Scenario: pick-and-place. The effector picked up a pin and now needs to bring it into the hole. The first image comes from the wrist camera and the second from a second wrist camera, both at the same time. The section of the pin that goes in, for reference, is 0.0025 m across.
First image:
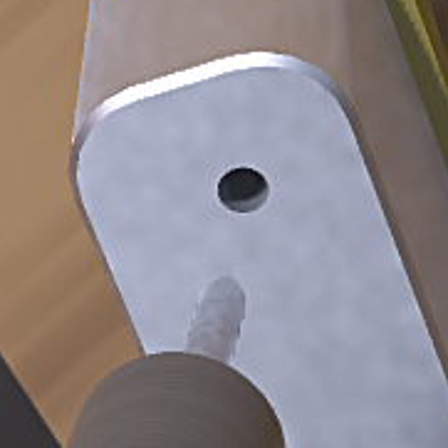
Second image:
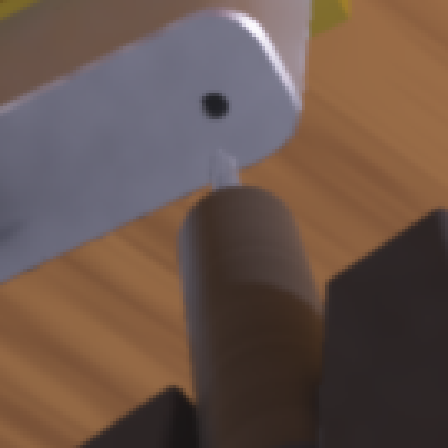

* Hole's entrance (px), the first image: (243, 190)
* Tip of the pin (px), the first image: (230, 276)
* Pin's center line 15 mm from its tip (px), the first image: (198, 388)
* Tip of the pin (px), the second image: (219, 153)
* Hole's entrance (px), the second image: (214, 106)
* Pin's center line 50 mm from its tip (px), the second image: (273, 406)
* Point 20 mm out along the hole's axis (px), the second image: (194, 198)
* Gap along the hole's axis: 12.4 mm
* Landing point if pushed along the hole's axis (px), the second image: (229, 98)
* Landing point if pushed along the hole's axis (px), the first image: (232, 164)
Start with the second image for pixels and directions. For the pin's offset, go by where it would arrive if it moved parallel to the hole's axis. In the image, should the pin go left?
Yes
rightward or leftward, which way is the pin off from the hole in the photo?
rightward
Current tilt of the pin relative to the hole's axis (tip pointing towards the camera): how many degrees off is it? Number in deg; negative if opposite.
-8.4
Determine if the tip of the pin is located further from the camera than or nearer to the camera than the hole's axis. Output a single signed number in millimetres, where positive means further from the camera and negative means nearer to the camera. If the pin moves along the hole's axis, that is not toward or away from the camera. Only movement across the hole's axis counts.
-1.1
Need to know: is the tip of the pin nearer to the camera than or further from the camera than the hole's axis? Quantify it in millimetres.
Nearer, 1.1 mm
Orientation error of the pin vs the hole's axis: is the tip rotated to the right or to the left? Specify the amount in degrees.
Left, 7.4°
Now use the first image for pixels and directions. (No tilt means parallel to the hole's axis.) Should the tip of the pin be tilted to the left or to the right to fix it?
The tip should be tilted to the left.
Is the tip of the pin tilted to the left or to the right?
The tip is tilted to the right.
